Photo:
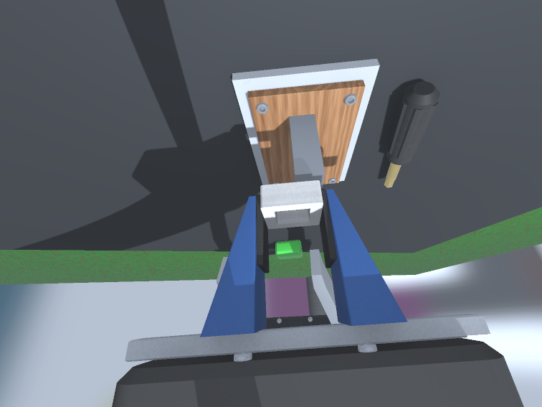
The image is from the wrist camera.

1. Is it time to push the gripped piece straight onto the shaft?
Not yet. Move the gripped piece 9 mm right. Then push it straight on.
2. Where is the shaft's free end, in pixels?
[309, 181]
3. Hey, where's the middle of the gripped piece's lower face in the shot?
[291, 196]
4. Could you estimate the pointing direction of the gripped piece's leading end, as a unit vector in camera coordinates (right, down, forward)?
[-0.07, -0.89, 0.46]
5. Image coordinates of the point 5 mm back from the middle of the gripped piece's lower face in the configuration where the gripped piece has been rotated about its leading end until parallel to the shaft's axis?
[291, 206]
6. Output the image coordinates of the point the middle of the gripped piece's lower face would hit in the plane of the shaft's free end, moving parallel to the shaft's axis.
[289, 183]
